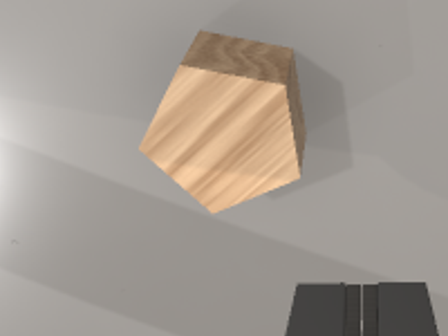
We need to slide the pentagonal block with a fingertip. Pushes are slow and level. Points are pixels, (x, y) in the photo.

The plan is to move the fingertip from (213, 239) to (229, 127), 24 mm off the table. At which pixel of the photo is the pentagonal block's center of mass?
(231, 118)

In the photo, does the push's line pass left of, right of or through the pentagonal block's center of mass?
Through it

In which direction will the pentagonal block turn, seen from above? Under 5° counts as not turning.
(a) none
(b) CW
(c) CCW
a
